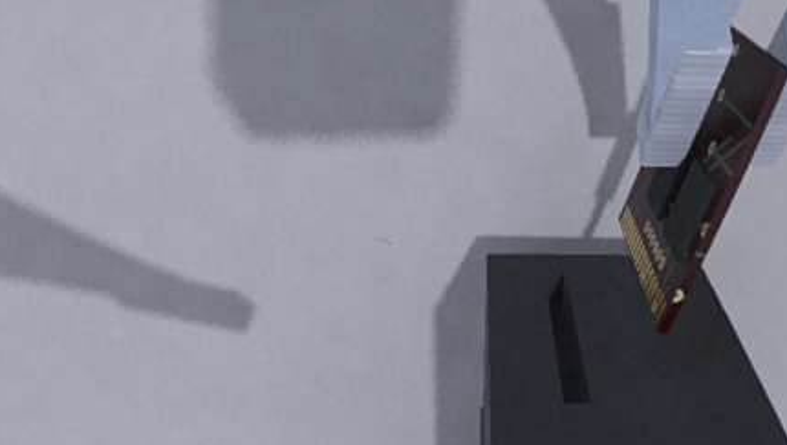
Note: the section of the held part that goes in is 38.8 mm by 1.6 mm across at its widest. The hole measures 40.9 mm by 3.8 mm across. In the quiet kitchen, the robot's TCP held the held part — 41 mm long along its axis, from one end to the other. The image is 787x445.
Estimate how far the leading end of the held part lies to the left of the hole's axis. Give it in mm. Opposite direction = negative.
-11
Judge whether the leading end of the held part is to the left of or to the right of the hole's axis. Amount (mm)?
right, 11 mm
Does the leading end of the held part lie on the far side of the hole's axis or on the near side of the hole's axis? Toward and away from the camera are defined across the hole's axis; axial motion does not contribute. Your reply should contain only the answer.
far side
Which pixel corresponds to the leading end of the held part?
x=639, y=270
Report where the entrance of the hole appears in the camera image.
x=564, y=327
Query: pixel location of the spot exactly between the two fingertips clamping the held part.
x=705, y=144
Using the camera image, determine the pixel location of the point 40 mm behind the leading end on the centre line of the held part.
x=740, y=40
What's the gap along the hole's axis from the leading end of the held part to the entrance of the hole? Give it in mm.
7 mm
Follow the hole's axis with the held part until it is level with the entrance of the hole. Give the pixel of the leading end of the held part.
x=635, y=306
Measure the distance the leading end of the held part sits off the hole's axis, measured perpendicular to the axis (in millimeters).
14 mm
